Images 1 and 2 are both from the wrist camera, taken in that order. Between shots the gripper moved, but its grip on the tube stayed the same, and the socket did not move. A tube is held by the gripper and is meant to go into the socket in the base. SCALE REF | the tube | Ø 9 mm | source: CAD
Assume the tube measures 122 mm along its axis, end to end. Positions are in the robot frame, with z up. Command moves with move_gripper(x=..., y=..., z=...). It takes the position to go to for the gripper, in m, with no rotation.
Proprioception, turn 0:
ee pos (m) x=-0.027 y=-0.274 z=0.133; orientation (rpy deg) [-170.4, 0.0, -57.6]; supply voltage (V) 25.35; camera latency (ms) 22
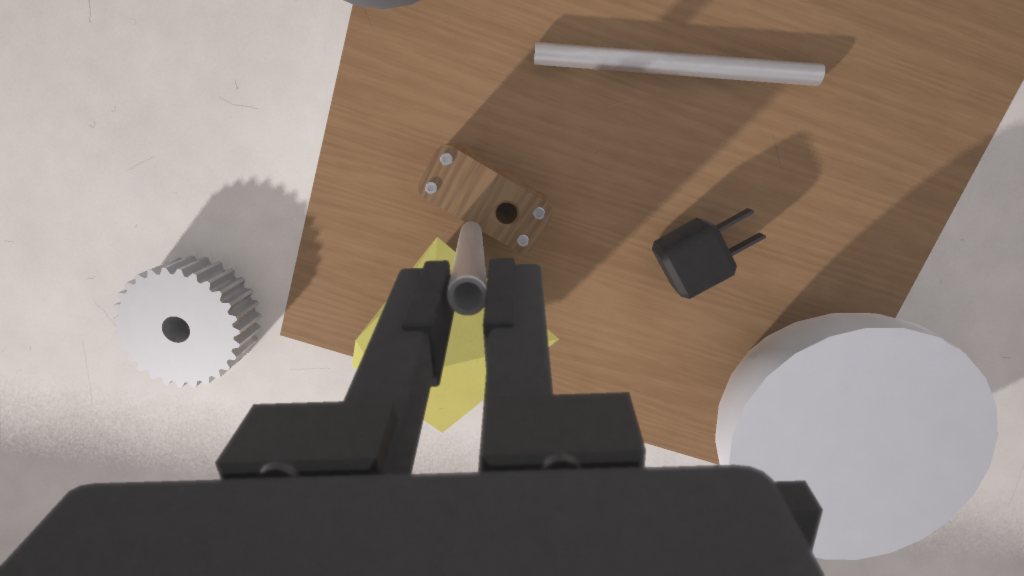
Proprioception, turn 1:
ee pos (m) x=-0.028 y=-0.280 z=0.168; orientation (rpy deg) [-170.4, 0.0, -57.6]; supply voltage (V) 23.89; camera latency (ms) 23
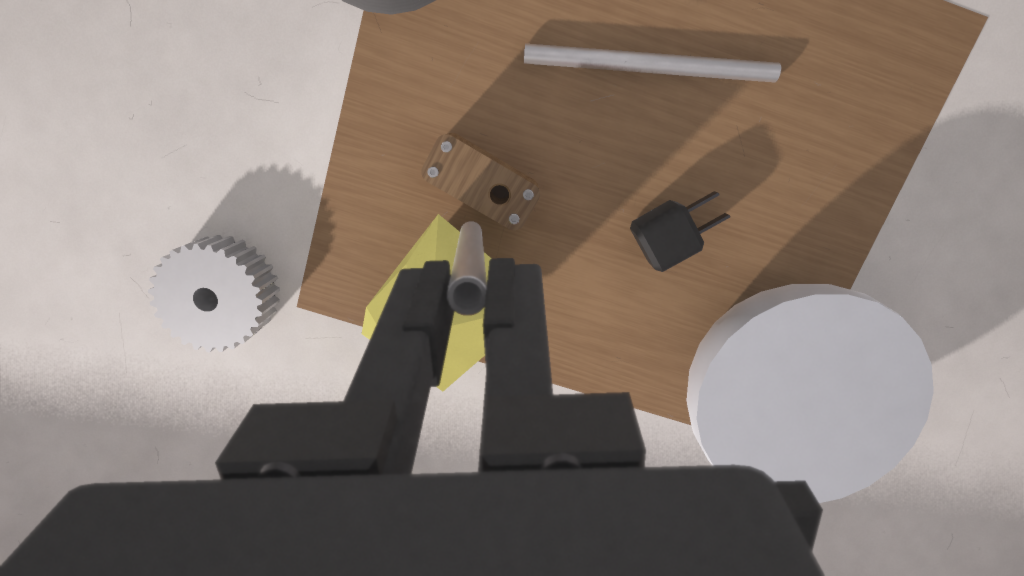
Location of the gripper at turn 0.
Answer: x=-0.027 y=-0.274 z=0.133
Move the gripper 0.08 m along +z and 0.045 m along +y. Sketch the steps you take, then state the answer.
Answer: Now at x=-0.028 y=-0.280 z=0.168
Move by x=0.000 y=0.045 z=0.080
x: -0.028 + 0.000 = -0.028
y: -0.280 + 0.045 = -0.235
z: 0.168 + 0.080 = 0.248
Final answer: move_gripper(x=-0.028, y=-0.235, z=0.248)
